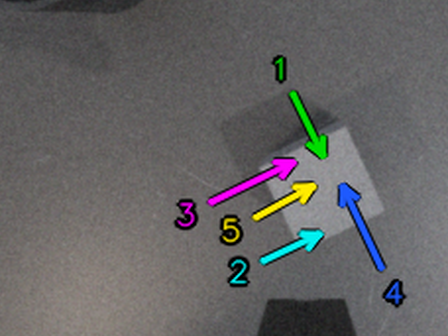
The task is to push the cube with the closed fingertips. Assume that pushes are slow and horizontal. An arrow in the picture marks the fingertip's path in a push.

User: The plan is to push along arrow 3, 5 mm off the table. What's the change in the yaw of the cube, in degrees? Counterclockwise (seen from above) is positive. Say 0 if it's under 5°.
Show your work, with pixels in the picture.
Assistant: The push goes from (211, 202) to (292, 162).
In the picture, it goes mostly right.
The center of mass is at (321, 181). Projected to the push's height, it's at (320, 175).
The push's line passes above the center of mass.
Pushing right, above the center of mass, turns it clockwise.
Answer: -31
